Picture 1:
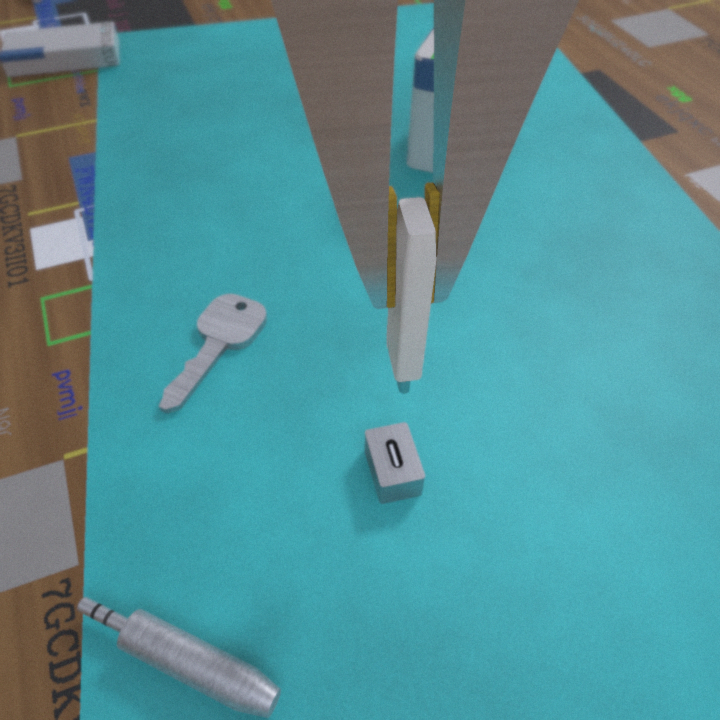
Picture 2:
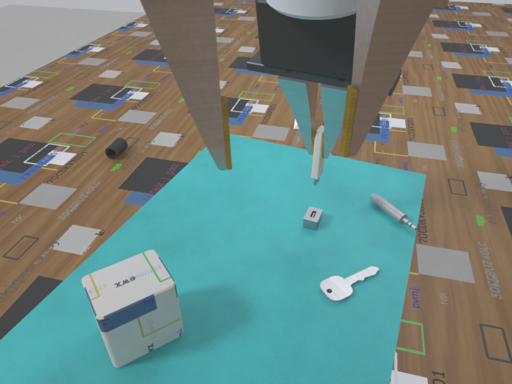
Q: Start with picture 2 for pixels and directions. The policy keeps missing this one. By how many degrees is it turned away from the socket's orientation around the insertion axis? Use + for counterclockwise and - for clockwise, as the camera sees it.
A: -5°
